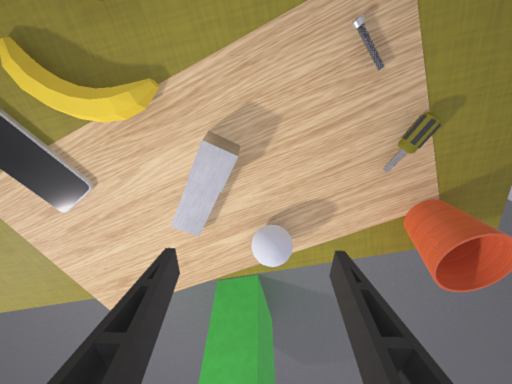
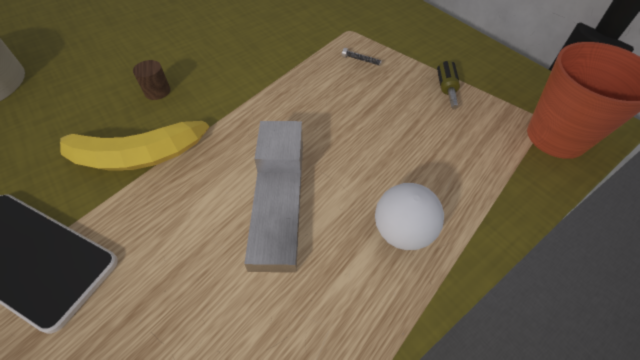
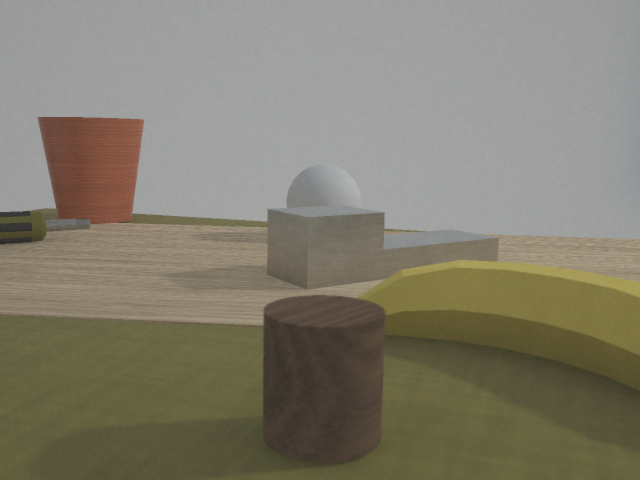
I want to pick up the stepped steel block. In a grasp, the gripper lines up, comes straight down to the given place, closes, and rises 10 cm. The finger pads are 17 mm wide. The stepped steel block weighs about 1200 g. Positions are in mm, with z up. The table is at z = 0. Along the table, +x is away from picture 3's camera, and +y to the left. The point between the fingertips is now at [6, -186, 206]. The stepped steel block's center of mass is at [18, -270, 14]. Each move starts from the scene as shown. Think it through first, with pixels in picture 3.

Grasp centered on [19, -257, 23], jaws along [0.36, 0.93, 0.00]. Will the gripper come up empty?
Open fingertips: [292, 228] and [411, 237]
Their height above the table: 23 mm
Way in: clear.
The fingers overlap it by 15 mm from their tips.
They meet a corner or a slope.
That's too steep for friction to hold.
Answer: Yes

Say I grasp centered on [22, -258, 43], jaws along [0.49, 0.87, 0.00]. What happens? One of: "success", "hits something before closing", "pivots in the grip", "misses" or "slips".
Open fingertips: [299, 195] and [412, 203]
Their height above the table: 43 mm
Way in: clear.
Between the pads: nothing. They close 4 mm short of it.
Answer: misses
